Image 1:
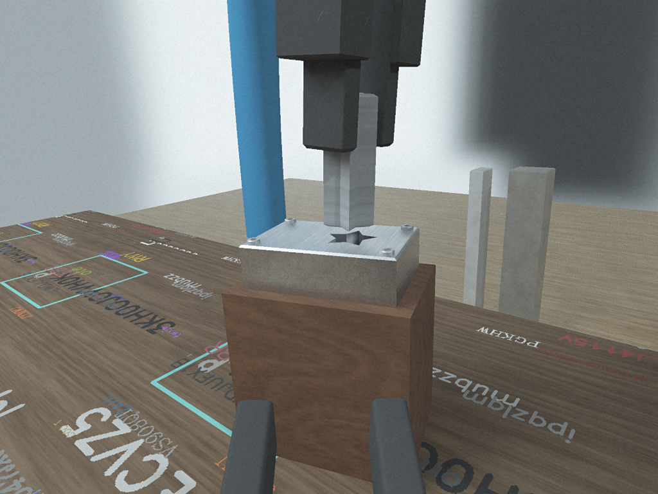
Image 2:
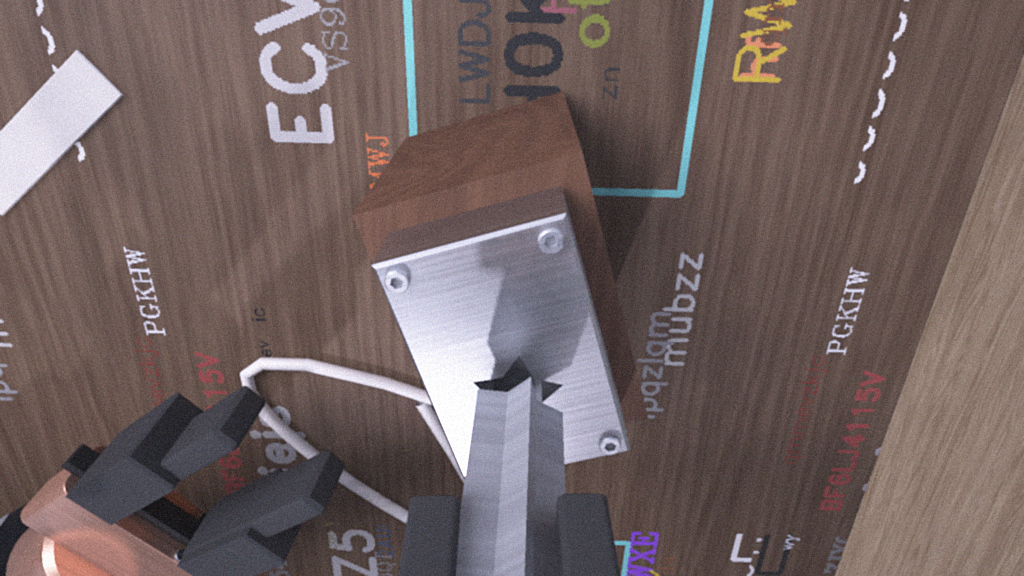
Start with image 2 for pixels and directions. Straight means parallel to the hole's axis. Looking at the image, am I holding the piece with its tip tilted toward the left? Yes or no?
No
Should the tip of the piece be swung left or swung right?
It should be swung left.
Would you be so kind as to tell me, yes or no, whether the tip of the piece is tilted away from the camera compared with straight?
No
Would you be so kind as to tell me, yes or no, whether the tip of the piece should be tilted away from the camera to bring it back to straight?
Yes
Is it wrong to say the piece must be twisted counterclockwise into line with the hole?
No
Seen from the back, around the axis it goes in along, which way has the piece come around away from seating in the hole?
Clockwise
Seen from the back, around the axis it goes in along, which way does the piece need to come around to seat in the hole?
Counterclockwise
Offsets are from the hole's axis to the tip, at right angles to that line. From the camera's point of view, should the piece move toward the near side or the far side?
Toward the far side.
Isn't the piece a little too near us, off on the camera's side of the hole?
Yes
